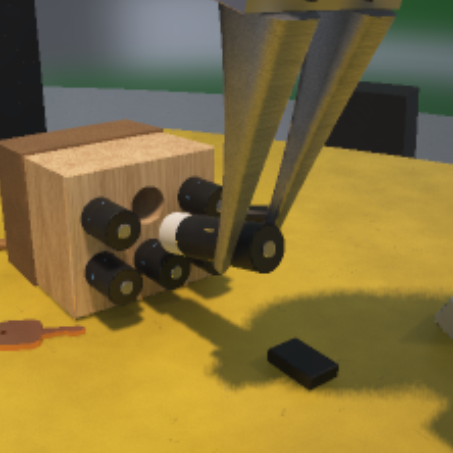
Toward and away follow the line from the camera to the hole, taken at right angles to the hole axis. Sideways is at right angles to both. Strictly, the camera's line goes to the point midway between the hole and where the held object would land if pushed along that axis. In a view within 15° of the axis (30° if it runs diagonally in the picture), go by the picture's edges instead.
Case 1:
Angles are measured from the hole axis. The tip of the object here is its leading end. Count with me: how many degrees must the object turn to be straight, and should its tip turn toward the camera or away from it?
6.7 degrees, toward the camera.
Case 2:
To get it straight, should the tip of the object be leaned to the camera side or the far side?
Lean it 6.7° to the camera side.
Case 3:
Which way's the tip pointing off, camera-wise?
Away from the camera.
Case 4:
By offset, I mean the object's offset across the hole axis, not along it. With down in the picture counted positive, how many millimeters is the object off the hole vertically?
6.7 mm
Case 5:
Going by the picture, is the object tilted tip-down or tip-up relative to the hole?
tip-down
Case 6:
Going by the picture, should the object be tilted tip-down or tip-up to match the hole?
tip-up
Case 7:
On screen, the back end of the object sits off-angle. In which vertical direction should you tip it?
Down
